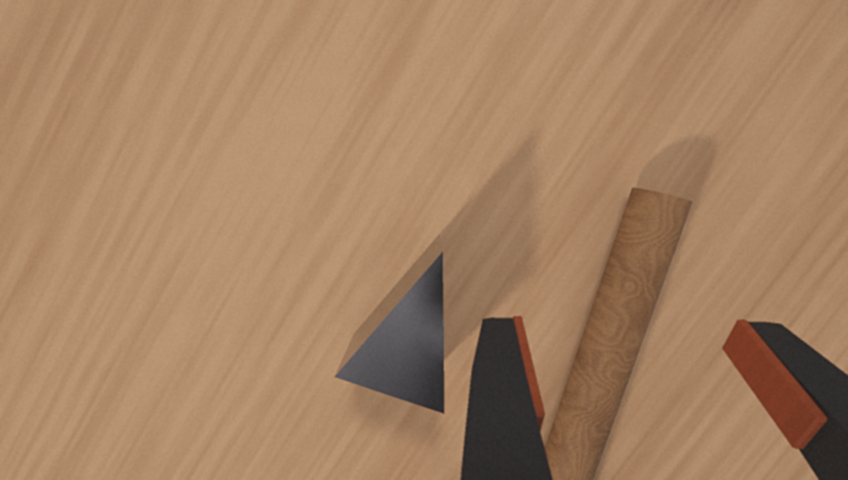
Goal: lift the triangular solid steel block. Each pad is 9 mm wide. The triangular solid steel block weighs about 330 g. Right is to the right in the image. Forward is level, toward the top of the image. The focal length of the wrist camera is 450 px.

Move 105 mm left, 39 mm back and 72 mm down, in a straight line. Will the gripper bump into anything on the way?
Yes

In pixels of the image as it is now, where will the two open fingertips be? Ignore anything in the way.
(203, 360) and (318, 362)
